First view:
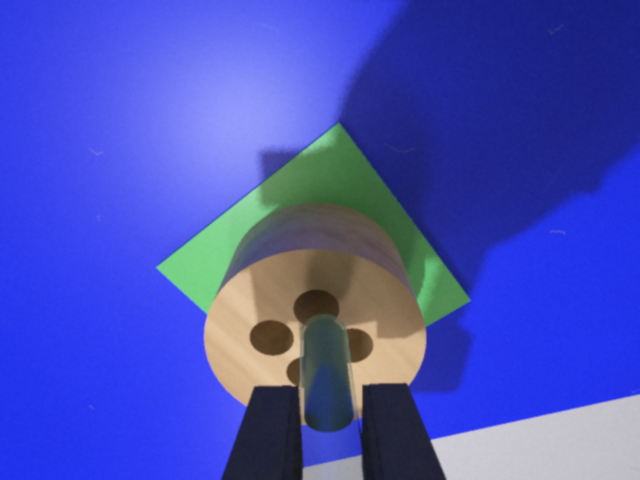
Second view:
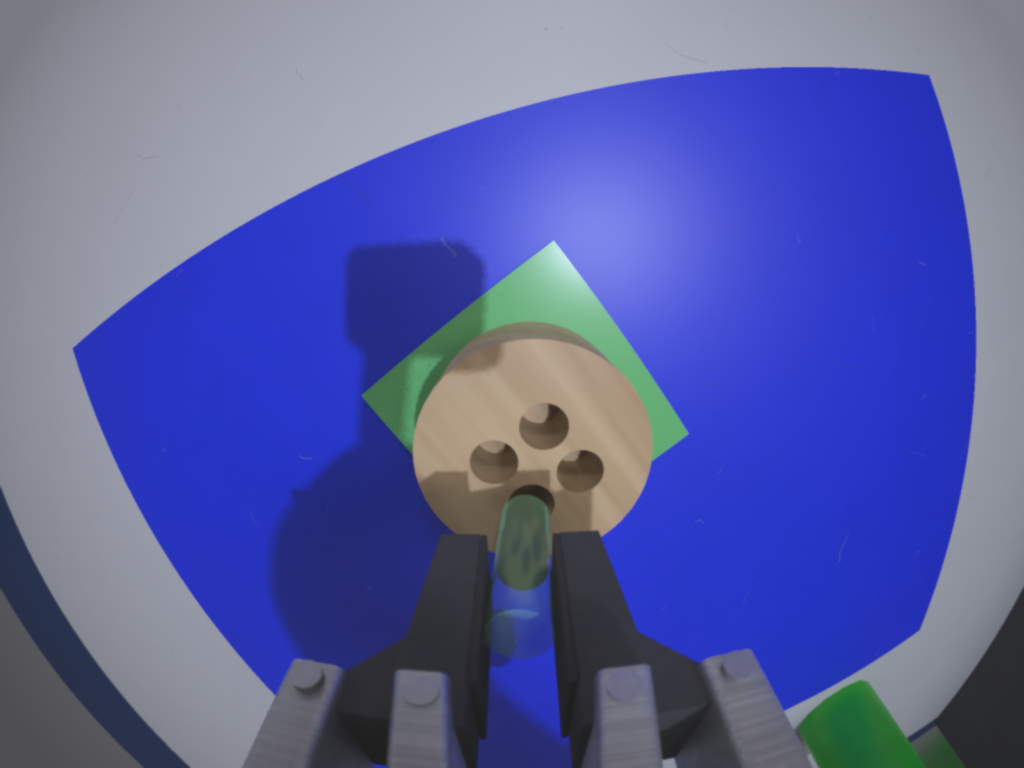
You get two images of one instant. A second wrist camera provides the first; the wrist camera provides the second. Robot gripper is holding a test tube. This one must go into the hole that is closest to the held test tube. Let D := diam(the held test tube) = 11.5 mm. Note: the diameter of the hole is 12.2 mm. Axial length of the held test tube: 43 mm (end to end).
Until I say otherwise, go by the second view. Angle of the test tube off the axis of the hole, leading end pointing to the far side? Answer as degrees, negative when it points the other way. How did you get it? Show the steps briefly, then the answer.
Leading end at [525, 514]
30 mm back along its center line: [521, 588]
If it were straight, that would be at [529, 597]
The difference has a component of 9.0 px to the near side
At about 3.84 px/mm, that's 9.0 / 3.84 = 2.3 mm
Its back end leans asin(2.3 / 30) = 4° that way, so its leading end points to the far side
=> 4
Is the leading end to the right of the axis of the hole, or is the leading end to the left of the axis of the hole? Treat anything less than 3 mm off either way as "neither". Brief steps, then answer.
Leading end at [525, 514], hole at [531, 504]
Gap along the axis ≈ 7.0 mm
Pushed straight in, it lands at [524, 499]
Its miss has a component of 6.4 px left
Scale that way ≈ 3.85 px/mm
Offset = 6.4 / 3.85 = 1.7 mm
=> neither
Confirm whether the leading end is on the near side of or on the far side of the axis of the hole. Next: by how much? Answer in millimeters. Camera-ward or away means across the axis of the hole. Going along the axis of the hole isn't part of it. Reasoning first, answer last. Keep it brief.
The second view: leading end at [525, 514], hole at [531, 504]
The first view: leading end at [323, 330], hole at [316, 309]
Let g be the gap along the axis, d the offset away from the second view's camera, and s the offset to the right in the second view
s ≈ -1.7 mm
In the second view it looks 2.2 mm out along the axis: 0.52 g + 0.86 d + 0.01 s = 2.2
In the first view it looks 5.2 mm out along the axis: 0.57 g - 0.81 d + 0.08 s = 5.2
Solving: g = 7.0 mm, d = -1.7 mm
=> near side, 1.7 mm
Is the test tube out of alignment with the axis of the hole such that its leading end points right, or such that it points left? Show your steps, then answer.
Leading end at [525, 514]
30 mm back along its center line: [521, 588]
If it were straight, that would be at [529, 597]
The difference has a component of 6.6 px left
At about 5.42 px/mm, that's 6.6 / 5.42 = 1.2 mm
Its back end leans asin(1.2 / 30) = 2° that way, so its leading end points right
=> right
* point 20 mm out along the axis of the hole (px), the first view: [315, 362]
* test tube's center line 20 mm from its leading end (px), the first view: [327, 397]
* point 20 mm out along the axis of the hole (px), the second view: [534, 550]
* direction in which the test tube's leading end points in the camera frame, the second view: [0.05, -0.19, 0.98]
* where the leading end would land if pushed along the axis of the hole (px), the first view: [323, 313]
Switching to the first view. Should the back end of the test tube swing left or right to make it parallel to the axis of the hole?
left
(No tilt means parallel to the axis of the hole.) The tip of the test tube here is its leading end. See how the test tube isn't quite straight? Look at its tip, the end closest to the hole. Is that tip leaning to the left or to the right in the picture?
Left
